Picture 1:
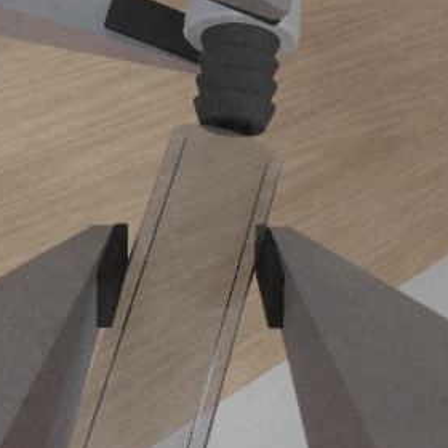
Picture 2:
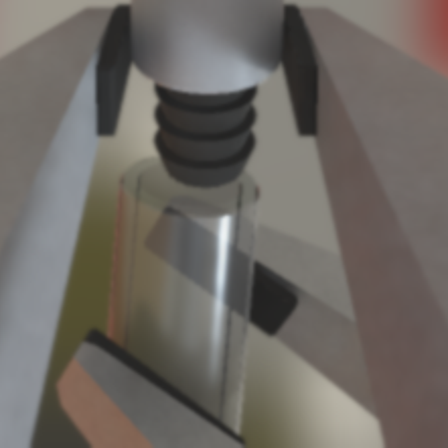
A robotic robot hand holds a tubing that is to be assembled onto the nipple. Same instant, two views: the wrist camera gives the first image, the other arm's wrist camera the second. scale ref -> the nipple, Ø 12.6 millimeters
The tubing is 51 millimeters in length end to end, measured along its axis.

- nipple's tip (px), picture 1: x=232, y=127
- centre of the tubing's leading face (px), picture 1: x=227, y=147
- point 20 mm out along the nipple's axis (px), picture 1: x=219, y=264
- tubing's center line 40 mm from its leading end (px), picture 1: x=140, y=432
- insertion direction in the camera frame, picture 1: [0.10, -0.92, 0.37]
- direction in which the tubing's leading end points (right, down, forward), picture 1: [0.29, -0.89, 0.36]
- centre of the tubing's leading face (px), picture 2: x=190, y=182
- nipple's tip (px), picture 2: x=204, y=163
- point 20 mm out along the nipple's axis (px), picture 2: x=201, y=303
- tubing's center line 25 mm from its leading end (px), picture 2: x=173, y=377
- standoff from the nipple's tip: 3 mm
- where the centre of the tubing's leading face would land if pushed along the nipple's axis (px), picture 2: x=190, y=162
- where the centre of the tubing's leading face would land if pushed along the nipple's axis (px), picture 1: x=228, y=130

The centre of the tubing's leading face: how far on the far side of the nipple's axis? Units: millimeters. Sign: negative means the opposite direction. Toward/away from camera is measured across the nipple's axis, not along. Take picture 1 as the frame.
2

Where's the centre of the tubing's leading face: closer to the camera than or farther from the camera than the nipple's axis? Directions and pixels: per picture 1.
farther

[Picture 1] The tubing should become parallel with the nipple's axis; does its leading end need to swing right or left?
left

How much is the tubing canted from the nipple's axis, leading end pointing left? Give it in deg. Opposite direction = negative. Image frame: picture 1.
-11
